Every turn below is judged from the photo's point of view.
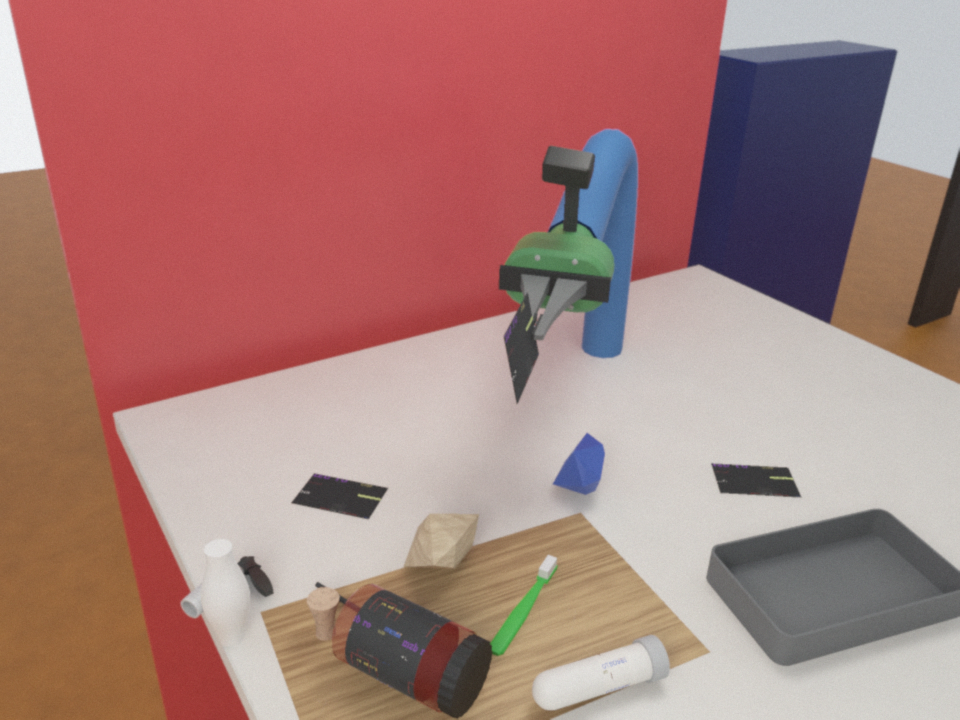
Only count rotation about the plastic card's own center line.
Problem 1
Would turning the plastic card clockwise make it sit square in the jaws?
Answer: yes
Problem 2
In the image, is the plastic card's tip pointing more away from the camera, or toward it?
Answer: toward
